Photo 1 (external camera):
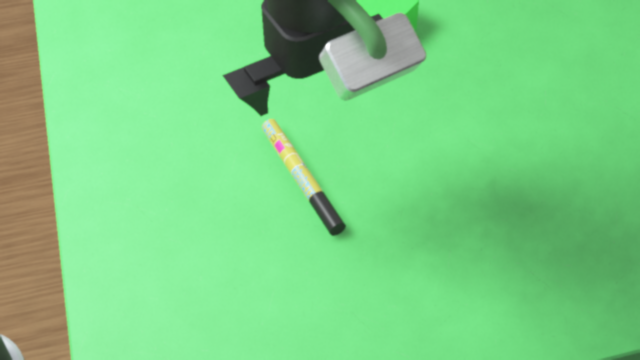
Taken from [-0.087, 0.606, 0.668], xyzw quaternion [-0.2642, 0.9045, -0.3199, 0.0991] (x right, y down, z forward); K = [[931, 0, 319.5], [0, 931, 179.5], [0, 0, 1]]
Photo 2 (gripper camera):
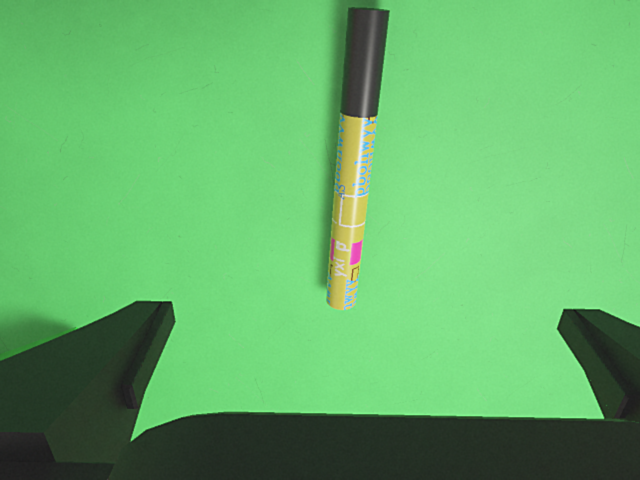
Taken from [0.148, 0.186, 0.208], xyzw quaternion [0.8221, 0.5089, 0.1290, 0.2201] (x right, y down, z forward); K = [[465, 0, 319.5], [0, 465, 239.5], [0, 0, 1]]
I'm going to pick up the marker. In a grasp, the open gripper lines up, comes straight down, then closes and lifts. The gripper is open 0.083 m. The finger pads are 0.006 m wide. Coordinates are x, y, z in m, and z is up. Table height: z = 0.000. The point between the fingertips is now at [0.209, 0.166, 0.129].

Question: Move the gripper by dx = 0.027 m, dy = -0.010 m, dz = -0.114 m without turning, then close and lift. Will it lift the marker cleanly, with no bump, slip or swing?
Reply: No

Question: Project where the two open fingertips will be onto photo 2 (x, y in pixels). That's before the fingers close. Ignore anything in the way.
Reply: [262, 205] and [442, 208]
